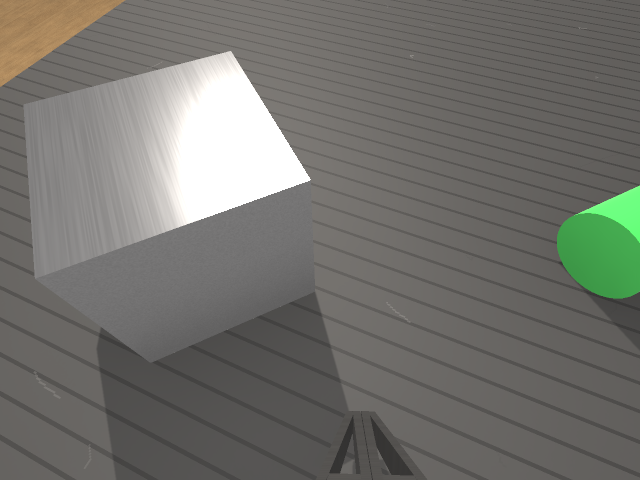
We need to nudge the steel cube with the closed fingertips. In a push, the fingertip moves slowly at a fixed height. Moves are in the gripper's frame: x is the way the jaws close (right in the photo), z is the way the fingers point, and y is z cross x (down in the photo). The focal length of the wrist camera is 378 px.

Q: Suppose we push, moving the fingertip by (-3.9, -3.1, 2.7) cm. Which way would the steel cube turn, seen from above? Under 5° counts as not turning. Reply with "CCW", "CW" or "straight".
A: straight

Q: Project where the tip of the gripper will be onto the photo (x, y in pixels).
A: (242, 282)
